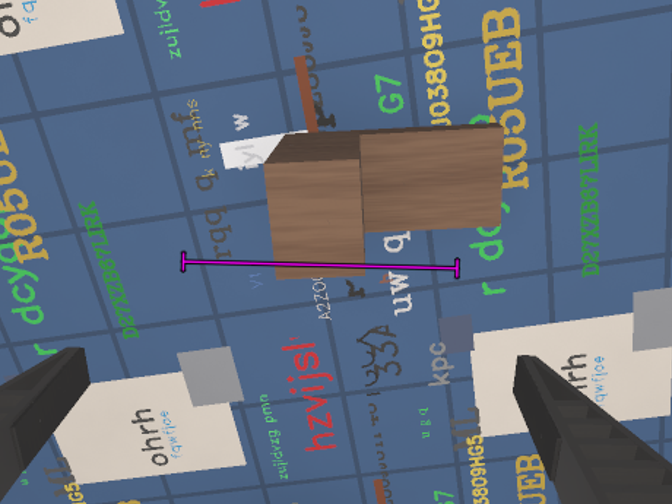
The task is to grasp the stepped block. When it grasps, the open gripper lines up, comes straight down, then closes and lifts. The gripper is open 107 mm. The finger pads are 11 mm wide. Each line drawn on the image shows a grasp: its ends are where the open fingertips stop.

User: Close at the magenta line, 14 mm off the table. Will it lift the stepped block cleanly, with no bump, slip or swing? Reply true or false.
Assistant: false
